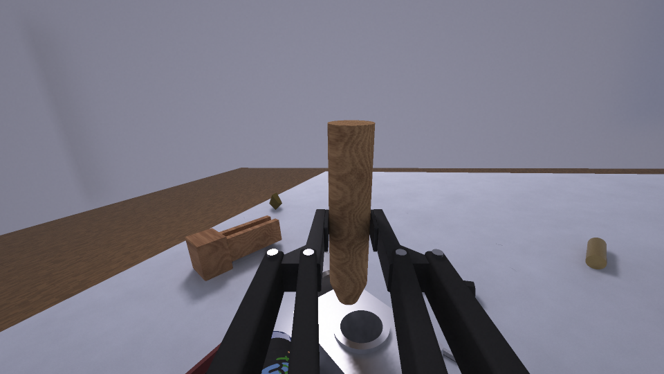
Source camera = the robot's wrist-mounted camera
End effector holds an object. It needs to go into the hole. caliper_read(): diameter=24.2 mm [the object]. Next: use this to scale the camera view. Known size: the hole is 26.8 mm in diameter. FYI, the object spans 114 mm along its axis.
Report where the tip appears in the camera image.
[348, 297]
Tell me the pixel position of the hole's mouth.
[361, 325]
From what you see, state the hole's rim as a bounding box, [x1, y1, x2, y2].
[340, 310, 382, 343]
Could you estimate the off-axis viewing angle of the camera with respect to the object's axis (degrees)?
47°
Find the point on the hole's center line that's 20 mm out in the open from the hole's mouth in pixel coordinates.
[359, 298]
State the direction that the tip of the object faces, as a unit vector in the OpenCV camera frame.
[0.01, 0.93, 0.37]
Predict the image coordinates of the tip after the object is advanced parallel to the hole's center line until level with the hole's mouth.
[349, 310]
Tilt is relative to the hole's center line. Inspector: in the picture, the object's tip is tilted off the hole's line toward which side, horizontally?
Left
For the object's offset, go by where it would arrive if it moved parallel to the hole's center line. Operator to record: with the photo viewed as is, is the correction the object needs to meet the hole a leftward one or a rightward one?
Rightward
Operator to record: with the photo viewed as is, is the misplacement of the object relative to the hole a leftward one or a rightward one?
Leftward
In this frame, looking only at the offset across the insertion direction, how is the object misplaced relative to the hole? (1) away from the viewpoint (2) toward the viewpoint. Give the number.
1
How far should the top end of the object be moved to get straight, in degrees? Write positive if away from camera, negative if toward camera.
+5°
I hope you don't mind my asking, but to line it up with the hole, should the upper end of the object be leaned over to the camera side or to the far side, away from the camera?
Far side
